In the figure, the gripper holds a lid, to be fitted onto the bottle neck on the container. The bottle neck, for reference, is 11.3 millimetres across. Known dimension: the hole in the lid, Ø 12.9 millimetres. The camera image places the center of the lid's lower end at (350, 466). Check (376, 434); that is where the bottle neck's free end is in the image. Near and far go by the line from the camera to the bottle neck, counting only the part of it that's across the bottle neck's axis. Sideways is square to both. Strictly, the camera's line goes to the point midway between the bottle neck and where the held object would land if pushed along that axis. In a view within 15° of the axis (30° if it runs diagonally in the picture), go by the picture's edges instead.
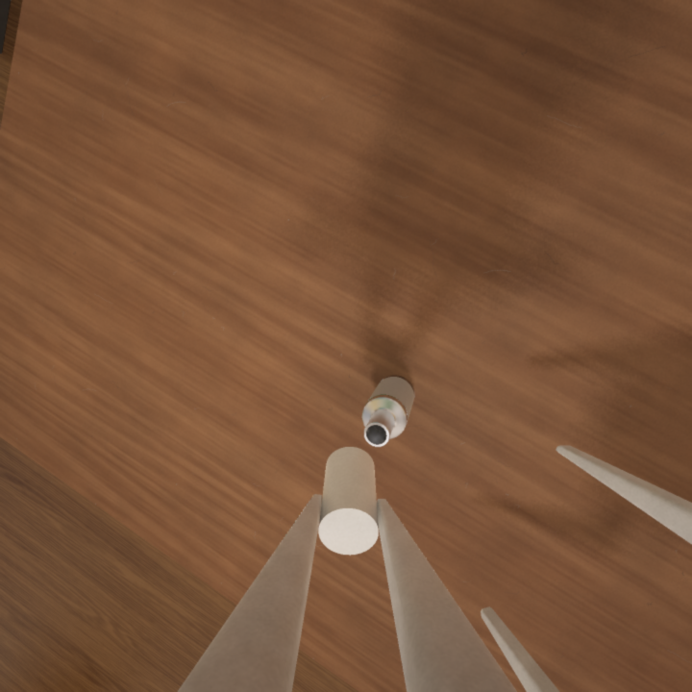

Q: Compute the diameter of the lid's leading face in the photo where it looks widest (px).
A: 48
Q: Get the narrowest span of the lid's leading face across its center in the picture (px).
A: 40
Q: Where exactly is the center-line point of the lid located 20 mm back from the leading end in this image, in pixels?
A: (349, 506)
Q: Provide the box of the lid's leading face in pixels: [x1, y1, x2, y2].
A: [326, 446, 374, 486]
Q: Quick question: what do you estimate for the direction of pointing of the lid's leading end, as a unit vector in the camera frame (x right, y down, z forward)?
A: [0.03, -0.35, 0.94]
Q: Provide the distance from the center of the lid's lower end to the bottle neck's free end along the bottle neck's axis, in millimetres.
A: 30
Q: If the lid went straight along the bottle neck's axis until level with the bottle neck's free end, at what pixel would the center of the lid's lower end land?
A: (367, 432)
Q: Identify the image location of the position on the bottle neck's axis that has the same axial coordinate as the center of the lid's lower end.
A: (360, 469)
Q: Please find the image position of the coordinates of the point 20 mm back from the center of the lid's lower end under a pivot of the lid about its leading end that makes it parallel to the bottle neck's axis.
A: (334, 498)
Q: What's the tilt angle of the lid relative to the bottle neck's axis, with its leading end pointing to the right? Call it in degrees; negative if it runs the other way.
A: -16
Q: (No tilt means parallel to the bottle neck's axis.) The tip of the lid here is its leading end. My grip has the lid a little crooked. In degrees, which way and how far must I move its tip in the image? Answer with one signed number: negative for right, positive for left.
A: -16°
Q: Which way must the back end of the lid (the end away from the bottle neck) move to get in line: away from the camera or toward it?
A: Toward it
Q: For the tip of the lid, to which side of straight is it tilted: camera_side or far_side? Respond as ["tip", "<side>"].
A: ["tip", "camera_side"]
